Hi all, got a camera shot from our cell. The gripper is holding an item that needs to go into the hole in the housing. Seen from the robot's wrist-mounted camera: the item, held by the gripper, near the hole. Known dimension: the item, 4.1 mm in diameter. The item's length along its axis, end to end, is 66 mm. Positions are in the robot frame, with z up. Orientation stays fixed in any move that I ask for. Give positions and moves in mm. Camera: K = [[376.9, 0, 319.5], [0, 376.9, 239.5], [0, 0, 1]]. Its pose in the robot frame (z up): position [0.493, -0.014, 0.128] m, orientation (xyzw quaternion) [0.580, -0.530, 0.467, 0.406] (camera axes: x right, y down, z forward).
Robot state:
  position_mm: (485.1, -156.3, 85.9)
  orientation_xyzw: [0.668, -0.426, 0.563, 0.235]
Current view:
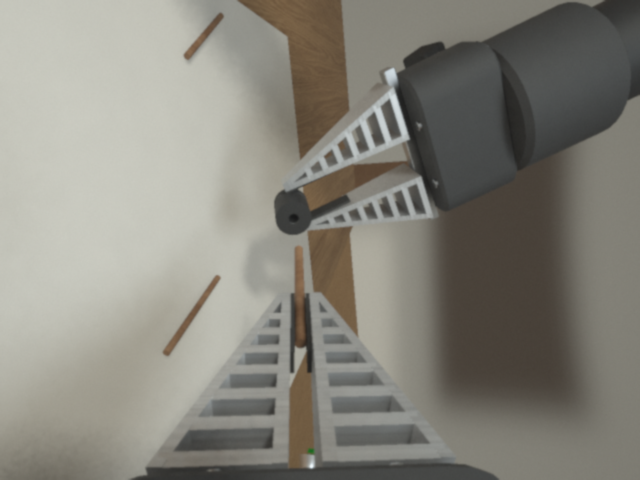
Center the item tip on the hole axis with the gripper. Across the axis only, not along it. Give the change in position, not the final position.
(4.0, 2.7, 0.5)
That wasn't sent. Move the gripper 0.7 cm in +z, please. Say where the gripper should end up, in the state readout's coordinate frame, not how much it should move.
(485.1, -156.3, 92.9)
